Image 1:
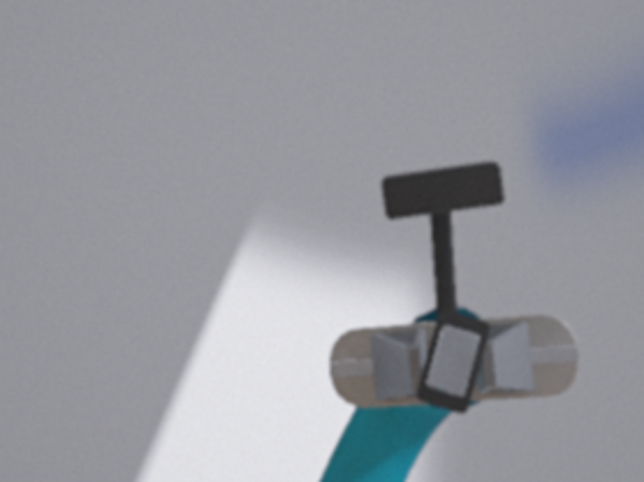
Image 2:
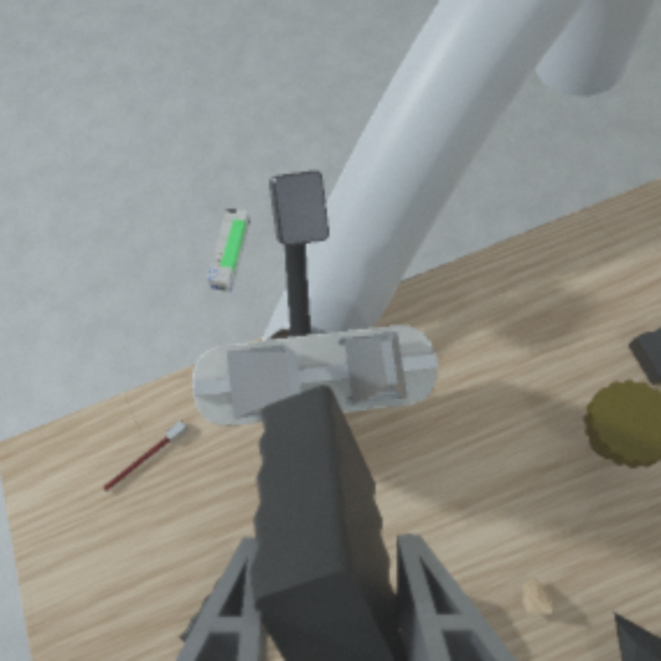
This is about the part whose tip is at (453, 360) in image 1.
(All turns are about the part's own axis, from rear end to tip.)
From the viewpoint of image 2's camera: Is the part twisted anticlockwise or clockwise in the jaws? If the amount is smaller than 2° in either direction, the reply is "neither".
anticlockwise

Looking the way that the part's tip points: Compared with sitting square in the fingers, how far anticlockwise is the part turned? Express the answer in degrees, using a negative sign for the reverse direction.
+21

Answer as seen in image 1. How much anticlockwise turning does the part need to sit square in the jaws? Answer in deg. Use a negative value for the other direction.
+21

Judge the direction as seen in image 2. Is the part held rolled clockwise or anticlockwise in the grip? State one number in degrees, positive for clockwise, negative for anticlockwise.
-21

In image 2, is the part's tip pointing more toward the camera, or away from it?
away
